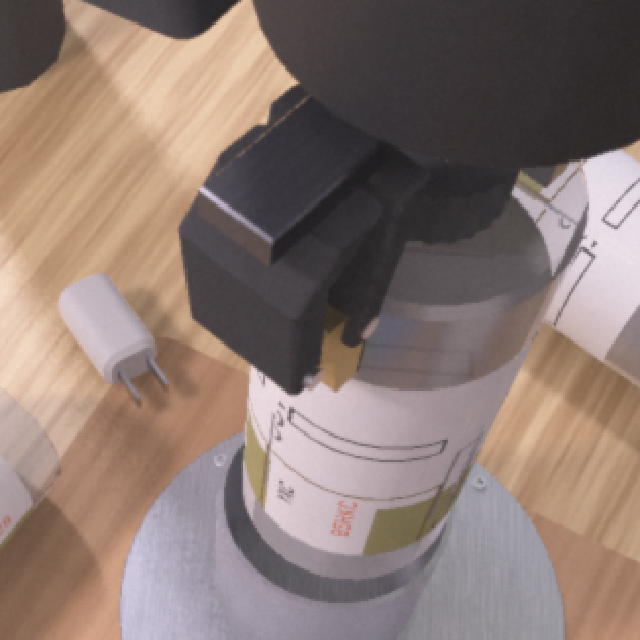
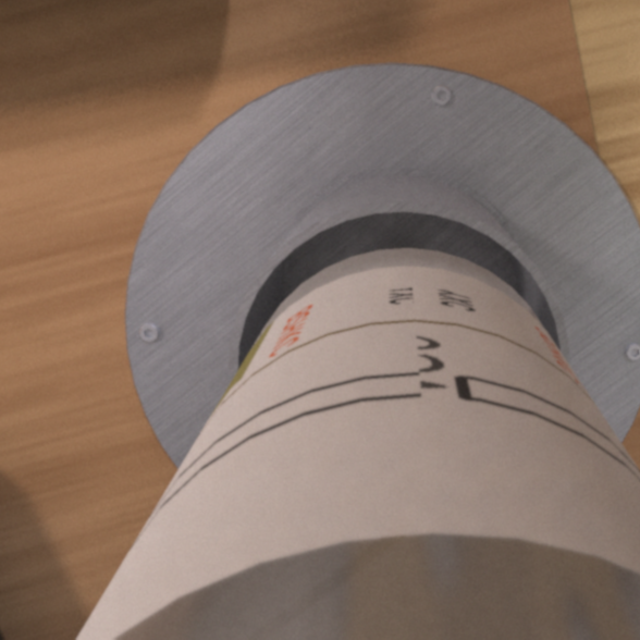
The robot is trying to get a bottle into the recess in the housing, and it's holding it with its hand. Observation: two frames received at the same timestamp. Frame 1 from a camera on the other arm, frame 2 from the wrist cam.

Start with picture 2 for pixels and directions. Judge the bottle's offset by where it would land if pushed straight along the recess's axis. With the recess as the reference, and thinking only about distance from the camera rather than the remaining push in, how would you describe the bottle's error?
Further from the camera than the target
